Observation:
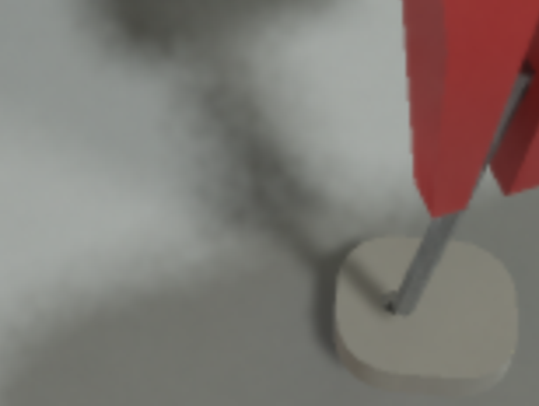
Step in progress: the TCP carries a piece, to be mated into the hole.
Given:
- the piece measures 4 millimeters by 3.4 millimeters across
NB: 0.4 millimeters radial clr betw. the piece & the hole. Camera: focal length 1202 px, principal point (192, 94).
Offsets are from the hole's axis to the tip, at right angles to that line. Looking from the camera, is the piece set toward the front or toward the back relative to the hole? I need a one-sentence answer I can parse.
It is set toward the front.
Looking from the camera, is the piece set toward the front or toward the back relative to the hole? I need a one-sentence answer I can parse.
It is set toward the front.
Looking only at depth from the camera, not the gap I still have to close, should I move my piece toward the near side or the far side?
Toward the far side.
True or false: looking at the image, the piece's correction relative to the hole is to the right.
False
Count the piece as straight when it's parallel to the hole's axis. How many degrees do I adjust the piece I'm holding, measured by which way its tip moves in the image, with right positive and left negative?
8°
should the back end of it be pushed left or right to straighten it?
left
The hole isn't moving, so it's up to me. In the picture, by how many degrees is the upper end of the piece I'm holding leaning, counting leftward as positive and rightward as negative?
-8°
